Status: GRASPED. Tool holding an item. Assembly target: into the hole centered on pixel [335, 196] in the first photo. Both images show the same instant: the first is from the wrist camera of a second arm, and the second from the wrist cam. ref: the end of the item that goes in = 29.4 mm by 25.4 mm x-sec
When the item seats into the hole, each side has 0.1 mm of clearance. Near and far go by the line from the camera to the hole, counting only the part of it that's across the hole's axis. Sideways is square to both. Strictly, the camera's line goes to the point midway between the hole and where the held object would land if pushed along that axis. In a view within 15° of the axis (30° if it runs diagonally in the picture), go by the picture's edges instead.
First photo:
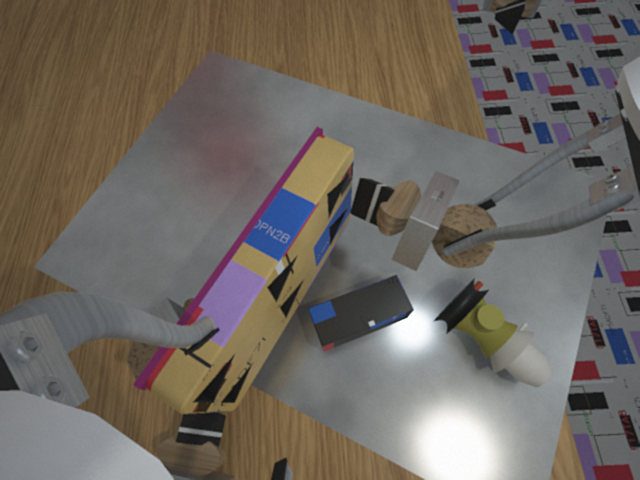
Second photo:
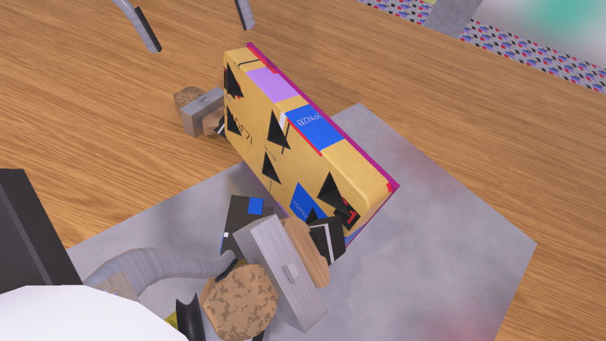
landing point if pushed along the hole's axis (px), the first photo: (347, 184)

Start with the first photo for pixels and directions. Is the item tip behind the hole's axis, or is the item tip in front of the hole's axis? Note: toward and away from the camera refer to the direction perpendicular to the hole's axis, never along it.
behind
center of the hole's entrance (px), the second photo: (331, 195)
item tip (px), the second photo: (334, 228)

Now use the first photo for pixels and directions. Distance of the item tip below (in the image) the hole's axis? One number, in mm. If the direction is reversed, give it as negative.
-10.0

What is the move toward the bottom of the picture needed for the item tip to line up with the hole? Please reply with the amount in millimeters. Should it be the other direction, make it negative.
10.0
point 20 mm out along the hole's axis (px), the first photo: (364, 209)

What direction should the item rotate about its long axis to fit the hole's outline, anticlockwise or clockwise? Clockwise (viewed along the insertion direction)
anticlockwise

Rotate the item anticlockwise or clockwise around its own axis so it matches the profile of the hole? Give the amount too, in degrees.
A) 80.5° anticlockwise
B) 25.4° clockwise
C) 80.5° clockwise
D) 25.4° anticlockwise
D
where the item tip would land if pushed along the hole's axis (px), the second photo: (343, 221)
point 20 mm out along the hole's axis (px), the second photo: (308, 209)
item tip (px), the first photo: (359, 189)

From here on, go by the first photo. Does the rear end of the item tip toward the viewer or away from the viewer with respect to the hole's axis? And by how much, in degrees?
0.3° away
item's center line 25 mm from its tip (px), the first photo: (395, 205)
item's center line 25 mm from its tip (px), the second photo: (305, 249)

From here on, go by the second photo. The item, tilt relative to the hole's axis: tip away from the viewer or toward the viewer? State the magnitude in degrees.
0.5° away
